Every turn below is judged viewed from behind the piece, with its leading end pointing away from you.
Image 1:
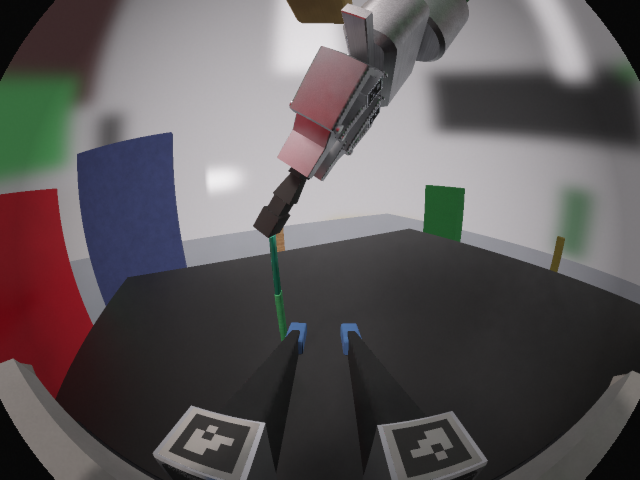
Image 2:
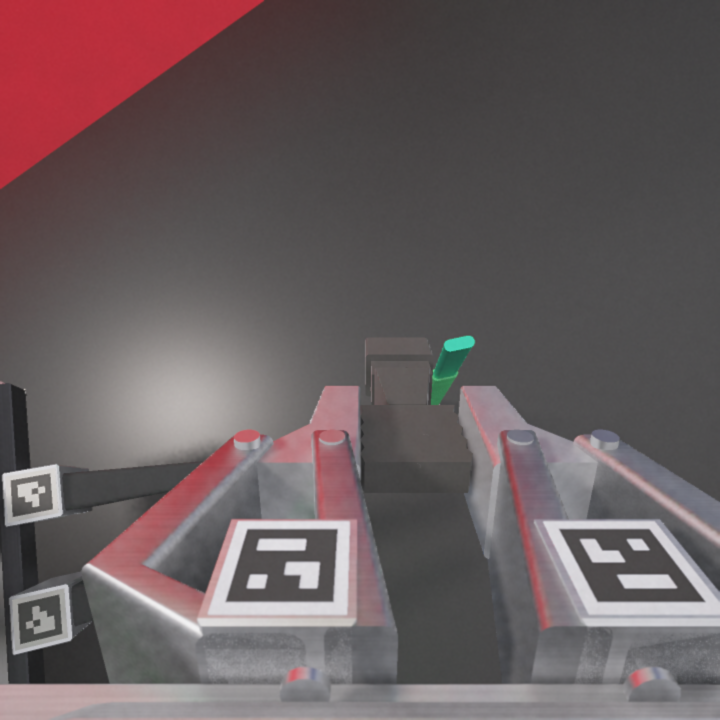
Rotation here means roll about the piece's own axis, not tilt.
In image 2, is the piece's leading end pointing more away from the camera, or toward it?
away
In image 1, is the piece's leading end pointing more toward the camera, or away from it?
away
